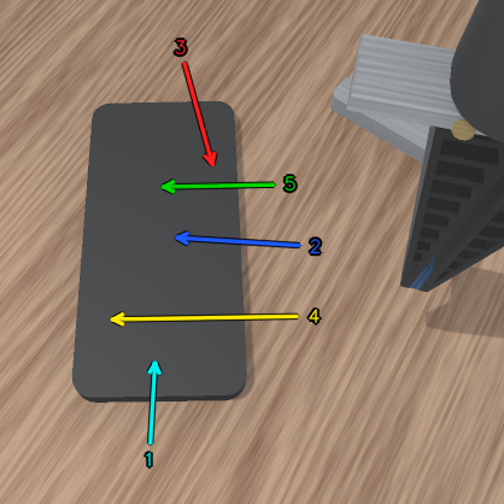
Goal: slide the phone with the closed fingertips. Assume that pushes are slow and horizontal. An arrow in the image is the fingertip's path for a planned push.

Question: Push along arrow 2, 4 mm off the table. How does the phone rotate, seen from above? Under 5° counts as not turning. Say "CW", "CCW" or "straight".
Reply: straight
